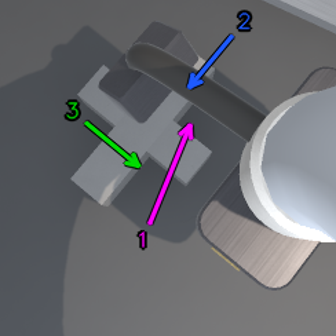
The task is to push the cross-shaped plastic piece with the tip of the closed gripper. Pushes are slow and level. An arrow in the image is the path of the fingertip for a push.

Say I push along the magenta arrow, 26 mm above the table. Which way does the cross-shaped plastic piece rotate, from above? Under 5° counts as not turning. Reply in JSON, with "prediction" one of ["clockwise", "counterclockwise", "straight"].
{"prediction": "counterclockwise"}
